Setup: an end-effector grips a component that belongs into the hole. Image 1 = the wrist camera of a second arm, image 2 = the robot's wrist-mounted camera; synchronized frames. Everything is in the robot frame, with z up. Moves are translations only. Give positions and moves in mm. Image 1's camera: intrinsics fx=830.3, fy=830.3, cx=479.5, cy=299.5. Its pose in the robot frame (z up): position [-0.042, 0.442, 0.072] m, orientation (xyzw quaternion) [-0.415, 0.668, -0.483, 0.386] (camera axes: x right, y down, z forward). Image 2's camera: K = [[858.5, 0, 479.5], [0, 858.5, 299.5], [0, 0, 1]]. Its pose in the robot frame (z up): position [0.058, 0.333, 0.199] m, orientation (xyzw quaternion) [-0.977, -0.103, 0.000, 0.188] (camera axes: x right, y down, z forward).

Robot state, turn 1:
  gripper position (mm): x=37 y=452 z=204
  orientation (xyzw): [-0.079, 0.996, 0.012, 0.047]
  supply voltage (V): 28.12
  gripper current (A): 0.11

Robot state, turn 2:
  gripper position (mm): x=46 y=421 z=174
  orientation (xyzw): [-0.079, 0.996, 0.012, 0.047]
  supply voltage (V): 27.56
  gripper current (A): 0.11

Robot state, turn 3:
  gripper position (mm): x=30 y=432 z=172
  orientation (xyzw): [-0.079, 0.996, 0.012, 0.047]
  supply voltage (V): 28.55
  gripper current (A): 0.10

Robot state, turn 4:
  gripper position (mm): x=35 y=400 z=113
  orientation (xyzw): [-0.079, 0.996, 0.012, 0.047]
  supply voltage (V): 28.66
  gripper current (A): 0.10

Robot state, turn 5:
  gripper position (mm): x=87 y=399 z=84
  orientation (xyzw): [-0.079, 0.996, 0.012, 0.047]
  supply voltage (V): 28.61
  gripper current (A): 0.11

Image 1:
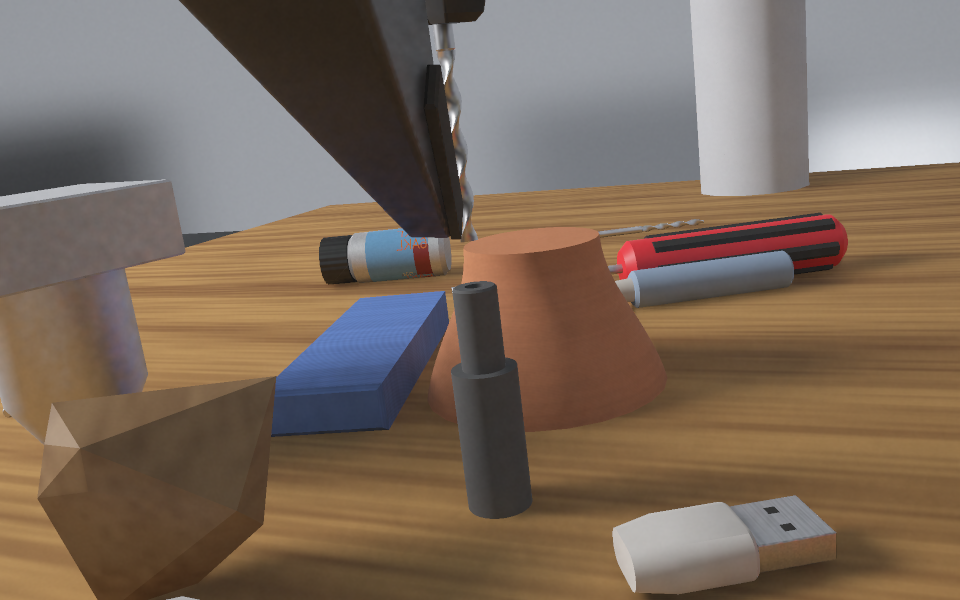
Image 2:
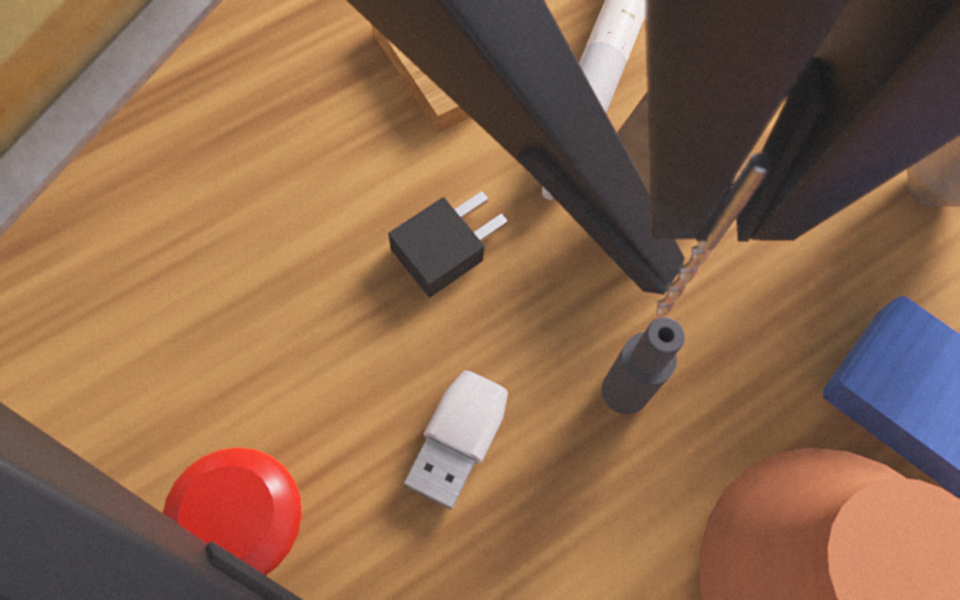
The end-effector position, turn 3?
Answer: x=30 y=432 z=172
